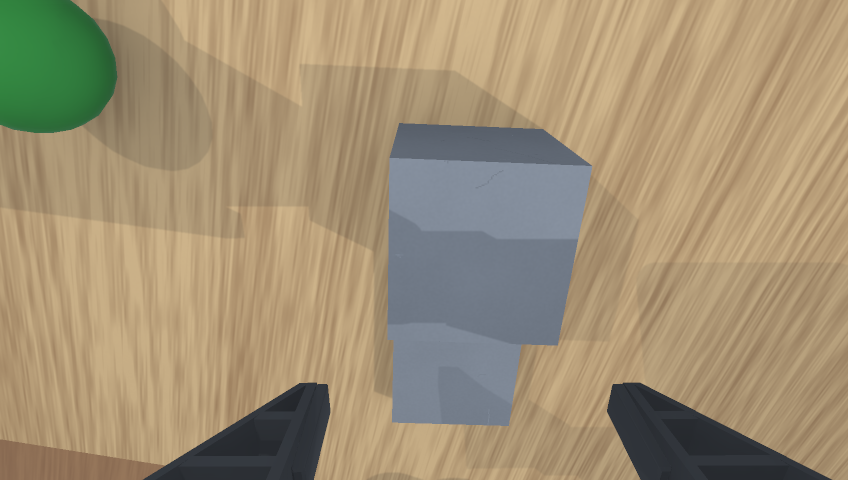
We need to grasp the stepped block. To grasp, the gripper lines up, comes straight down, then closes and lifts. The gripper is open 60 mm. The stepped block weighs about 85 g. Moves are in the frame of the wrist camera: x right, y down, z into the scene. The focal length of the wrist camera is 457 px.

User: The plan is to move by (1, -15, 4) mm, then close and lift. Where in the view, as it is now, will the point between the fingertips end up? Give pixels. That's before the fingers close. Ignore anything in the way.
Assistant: (472, 325)

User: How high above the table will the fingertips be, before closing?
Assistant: 43 mm

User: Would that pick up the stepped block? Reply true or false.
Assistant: false
